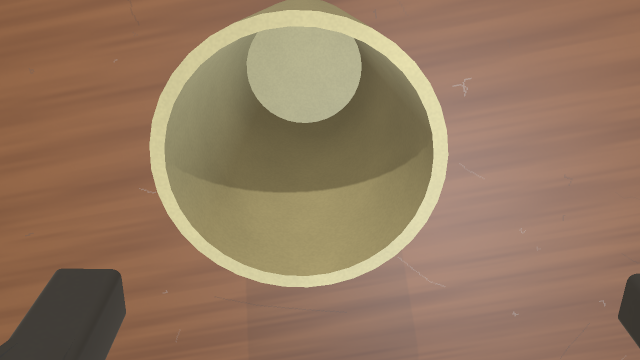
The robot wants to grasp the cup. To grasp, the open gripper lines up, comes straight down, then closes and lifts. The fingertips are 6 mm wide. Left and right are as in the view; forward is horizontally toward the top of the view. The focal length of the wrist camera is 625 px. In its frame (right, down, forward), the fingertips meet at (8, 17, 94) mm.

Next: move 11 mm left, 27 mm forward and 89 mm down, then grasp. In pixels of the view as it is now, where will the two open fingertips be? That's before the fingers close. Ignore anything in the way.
(161, 13) and (446, 17)

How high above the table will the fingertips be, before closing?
66 mm

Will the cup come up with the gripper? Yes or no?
No
